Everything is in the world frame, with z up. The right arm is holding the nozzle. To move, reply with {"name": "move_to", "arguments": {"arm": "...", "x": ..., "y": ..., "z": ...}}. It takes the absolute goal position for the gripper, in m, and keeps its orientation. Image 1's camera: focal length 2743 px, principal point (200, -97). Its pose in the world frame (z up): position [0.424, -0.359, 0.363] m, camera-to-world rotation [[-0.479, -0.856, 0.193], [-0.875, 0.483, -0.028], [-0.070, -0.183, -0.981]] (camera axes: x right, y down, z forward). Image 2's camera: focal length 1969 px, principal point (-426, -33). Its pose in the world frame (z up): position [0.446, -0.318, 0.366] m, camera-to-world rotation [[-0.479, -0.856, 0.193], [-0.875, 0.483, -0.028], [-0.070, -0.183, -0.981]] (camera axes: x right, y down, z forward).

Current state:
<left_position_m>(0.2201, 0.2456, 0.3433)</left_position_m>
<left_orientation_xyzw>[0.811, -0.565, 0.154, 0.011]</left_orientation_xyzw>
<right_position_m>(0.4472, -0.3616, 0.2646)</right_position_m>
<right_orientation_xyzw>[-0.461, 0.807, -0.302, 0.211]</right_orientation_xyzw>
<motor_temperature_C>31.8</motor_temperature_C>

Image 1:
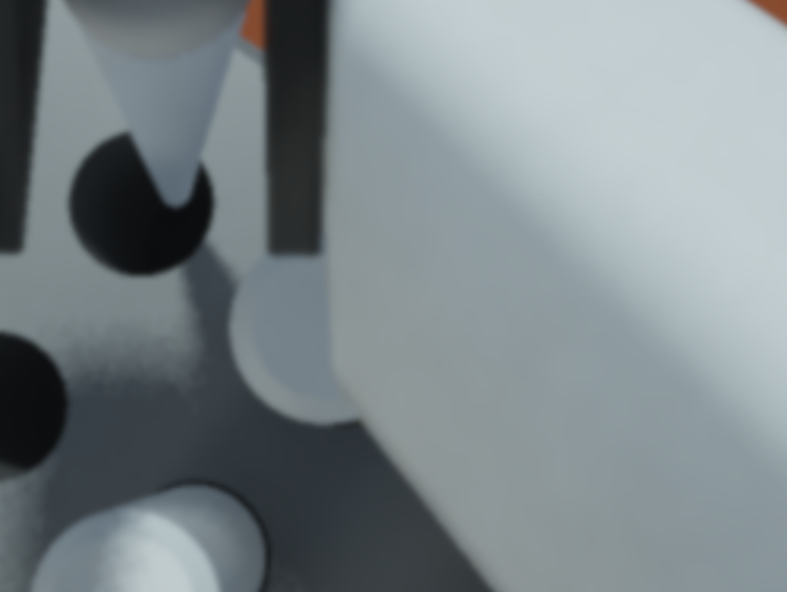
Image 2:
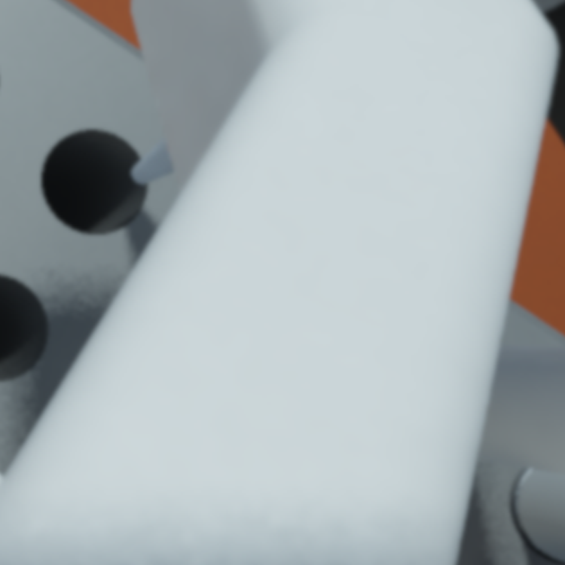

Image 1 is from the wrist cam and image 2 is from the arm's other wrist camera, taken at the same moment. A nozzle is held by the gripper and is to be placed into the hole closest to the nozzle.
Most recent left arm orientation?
[0.811, -0.565, 0.154, 0.011]
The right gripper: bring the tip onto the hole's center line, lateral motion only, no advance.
{"name": "move_to", "arguments": {"arm": "right", "x": 0.4483, "y": -0.3593, "z": 0.2646}}
